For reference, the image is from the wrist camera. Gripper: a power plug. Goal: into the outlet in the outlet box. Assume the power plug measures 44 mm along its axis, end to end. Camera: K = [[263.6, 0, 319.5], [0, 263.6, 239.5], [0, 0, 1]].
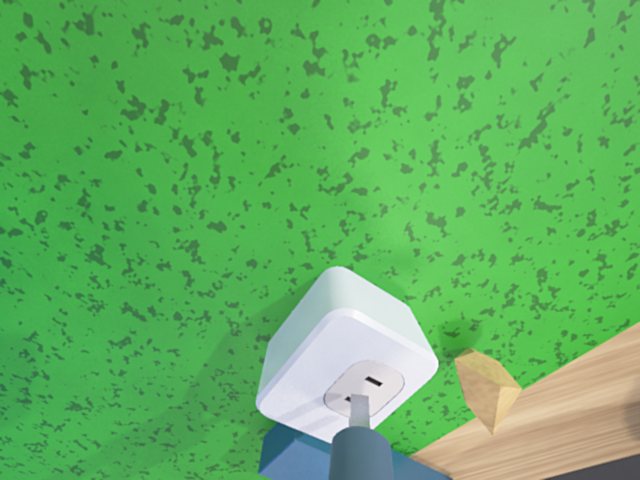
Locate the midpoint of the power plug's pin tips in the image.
x=358, y=407
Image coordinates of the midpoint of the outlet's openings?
x=363, y=391
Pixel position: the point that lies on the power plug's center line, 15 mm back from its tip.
x=358, y=453
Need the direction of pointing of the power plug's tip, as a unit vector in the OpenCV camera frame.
[0.13, -0.38, 0.92]
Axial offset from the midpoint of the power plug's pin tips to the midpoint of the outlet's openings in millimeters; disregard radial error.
4.9 mm
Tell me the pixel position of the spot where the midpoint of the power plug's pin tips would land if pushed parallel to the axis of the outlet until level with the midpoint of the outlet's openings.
x=356, y=394
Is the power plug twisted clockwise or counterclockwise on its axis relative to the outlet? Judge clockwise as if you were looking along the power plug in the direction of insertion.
Counterclockwise
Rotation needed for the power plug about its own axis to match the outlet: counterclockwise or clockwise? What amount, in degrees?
33.5 deg clockwise
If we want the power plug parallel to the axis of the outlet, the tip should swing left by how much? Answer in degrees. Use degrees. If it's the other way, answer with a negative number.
8.3
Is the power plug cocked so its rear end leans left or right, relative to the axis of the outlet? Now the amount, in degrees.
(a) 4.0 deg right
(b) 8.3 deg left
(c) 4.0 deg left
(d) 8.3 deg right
b
